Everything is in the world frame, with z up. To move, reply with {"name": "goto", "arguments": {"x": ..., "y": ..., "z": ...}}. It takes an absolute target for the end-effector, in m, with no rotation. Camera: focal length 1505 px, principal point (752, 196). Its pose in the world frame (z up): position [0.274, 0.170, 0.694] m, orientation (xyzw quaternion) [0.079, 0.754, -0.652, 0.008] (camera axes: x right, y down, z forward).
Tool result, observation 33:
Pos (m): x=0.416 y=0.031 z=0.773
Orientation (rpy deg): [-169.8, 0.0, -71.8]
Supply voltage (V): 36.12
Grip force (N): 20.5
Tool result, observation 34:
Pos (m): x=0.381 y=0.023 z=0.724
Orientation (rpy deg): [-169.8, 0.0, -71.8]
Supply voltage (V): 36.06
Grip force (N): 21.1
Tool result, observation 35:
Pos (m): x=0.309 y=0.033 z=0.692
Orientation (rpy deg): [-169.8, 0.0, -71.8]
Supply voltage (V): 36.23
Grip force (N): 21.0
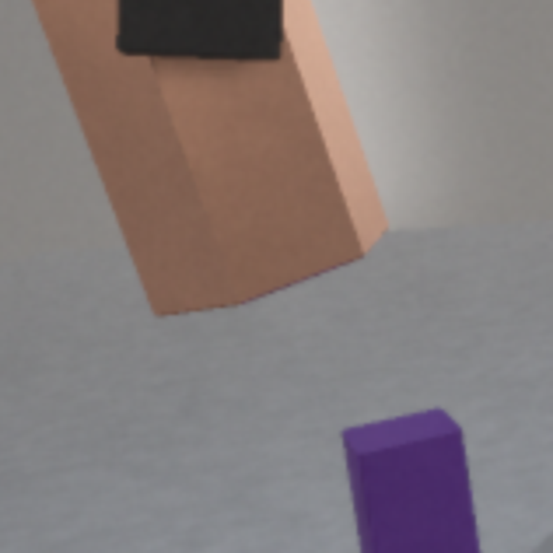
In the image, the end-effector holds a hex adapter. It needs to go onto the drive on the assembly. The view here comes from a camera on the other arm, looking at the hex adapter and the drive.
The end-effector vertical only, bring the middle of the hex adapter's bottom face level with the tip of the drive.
{"name": "goto", "arguments": {"x": 0.309, "y": 0.033, "z": 0.676}}
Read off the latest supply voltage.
36.23 V
